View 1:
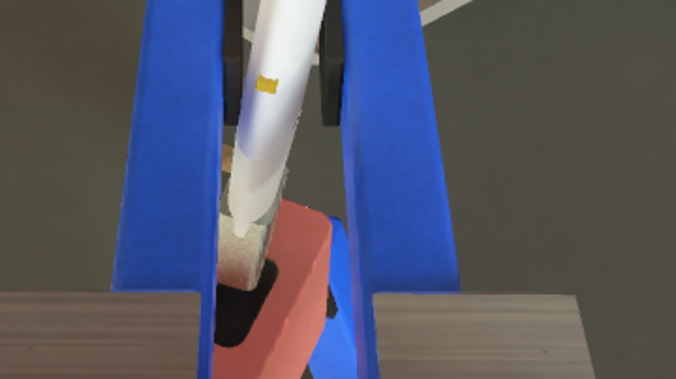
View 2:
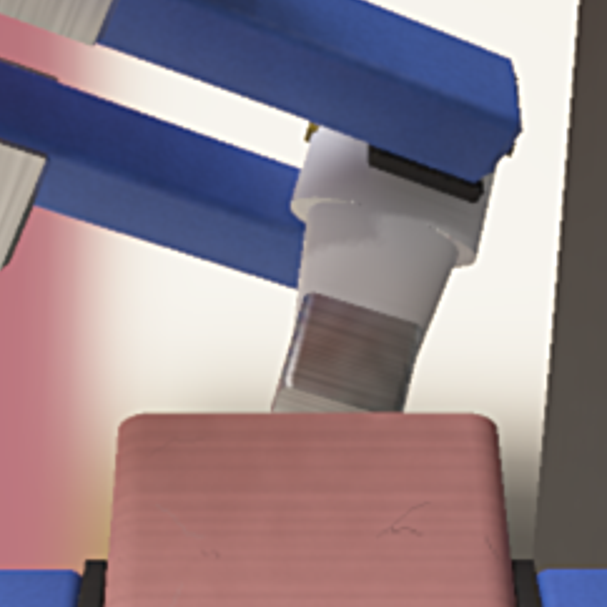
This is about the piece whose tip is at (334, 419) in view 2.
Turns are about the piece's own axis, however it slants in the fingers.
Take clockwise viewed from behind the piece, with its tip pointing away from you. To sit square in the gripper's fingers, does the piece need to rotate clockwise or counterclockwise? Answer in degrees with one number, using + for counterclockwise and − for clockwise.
13

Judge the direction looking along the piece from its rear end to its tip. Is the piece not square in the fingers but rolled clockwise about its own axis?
yes

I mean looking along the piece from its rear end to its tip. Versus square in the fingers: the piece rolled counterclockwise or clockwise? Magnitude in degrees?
clockwise, 13 degrees

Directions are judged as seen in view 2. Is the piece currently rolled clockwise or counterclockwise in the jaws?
counterclockwise

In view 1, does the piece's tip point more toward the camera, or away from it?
away
